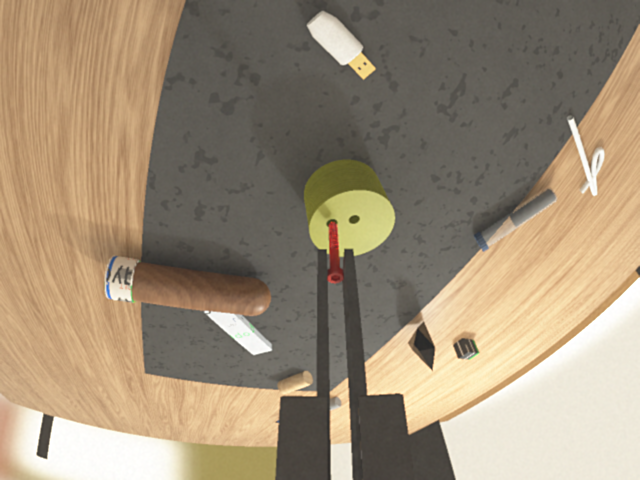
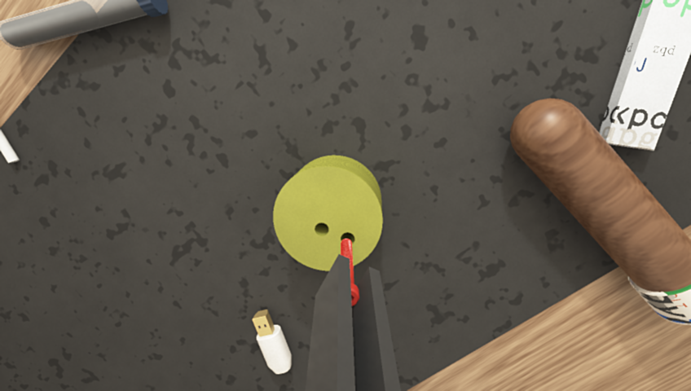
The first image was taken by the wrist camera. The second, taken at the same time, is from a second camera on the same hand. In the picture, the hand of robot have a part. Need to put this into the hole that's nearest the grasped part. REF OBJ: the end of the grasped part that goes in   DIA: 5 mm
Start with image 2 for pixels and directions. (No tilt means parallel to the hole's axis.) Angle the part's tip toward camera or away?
away

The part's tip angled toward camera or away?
toward

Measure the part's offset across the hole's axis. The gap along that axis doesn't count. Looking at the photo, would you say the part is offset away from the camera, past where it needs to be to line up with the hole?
Yes

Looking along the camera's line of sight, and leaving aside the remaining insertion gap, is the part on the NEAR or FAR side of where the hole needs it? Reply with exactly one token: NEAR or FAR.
FAR
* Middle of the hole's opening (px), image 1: (332, 223)
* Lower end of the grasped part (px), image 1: (332, 225)
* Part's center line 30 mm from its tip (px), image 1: (334, 266)
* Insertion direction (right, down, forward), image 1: [-0.13, -0.68, 0.72]
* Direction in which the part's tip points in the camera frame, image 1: [0.00, -0.65, 0.76]
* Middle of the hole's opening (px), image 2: (347, 239)
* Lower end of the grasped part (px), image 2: (346, 243)
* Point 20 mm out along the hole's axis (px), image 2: (343, 258)
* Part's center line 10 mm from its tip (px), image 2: (346, 255)
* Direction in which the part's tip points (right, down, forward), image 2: [-0.01, -0.36, 0.93]
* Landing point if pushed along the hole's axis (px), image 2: (346, 240)
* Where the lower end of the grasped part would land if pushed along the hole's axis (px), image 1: (332, 222)
